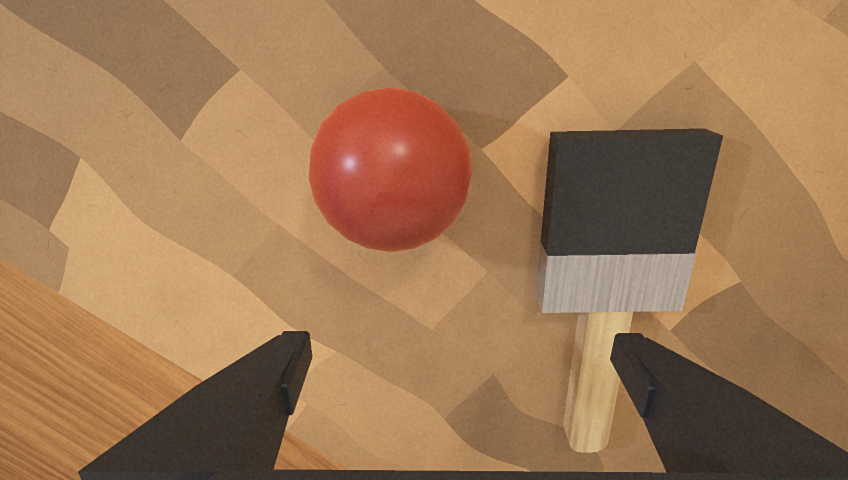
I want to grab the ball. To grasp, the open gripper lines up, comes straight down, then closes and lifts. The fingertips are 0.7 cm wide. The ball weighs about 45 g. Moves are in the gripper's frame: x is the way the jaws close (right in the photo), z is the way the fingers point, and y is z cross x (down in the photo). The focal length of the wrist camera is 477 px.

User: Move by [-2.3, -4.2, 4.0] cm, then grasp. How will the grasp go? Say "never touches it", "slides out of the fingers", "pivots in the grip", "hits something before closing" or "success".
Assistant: success
